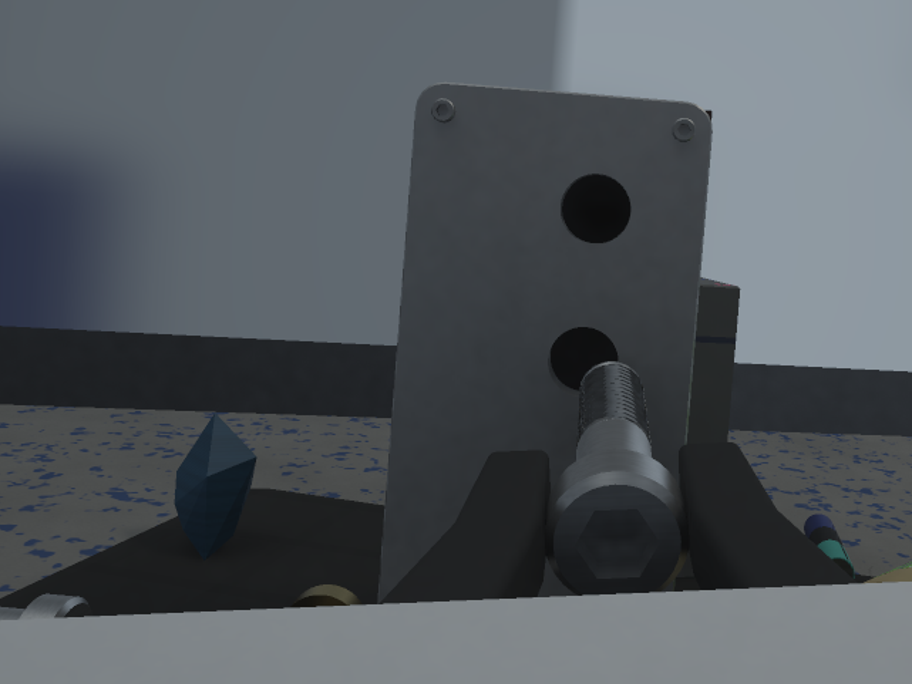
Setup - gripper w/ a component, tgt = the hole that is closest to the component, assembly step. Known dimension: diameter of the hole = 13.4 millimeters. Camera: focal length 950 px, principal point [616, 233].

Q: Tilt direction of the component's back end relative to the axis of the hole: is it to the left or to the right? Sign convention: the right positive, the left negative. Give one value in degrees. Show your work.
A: Leading end at [611, 390]
50 mm back along its center line: [616, 521]
If it were straight, that would be at [607, 461]
The difference has a component of 8.6 px to the right
At about 7.58 px/mm, that's 8.6 / 7.58 = 1.1 mm
Its back end leans asin(1.1 / 50) = 1° that way, so its leading end points to the left
Answer: +1
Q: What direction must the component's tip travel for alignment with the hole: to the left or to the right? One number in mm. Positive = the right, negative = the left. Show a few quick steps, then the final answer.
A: Leading end at [611, 390], hole at [583, 362]
Gap along the axis ≈ 5.1 mm
Pushed straight in, it lands at [611, 385]
Its miss has a component of 28.3 px to the right
Scale that way ≈ 5.28 px/mm
Offset = 28.3 / 5.28 = 5.4 mm
Answer: -5.4
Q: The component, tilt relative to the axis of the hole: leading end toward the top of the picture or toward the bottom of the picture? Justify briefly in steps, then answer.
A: Leading end at [611, 390]
50 mm back along its center line: [616, 521]
If it were straight, that would be at [607, 461]
The difference has a component of 62.2 px toward the bottom of the picture
At about 7.53 px/mm, that's 62.2 / 7.53 = 8.3 mm
Its back end leans asin(8.3 / 50) = 10° that way, so its leading end points toward the top of the picture
Answer: Up
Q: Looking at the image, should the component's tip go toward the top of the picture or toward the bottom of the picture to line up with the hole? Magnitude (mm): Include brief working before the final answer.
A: Leading end at [611, 390], hole at [583, 362]
Gap along the axis ≈ 5.1 mm
Pushed straight in, it lands at [611, 385]
Its miss has a component of 23.5 px toward the bottom of the picture
Scale that way ≈ 5.26 px/mm
Offset = 23.5 / 5.26 = 4.5 mm
Answer: 4.5 mm up
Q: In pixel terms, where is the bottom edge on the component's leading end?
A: [611, 420]
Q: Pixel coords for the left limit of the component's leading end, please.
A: [580, 390]
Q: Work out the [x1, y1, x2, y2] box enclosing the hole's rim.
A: [548, 327, 618, 397]
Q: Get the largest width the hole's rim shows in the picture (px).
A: 71
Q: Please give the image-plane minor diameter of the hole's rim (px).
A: 70
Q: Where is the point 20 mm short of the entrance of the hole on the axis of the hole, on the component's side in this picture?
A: [578, 380]
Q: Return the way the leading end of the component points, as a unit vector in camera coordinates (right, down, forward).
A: [-0.02, -0.18, 0.98]
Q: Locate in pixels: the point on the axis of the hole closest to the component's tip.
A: [582, 366]
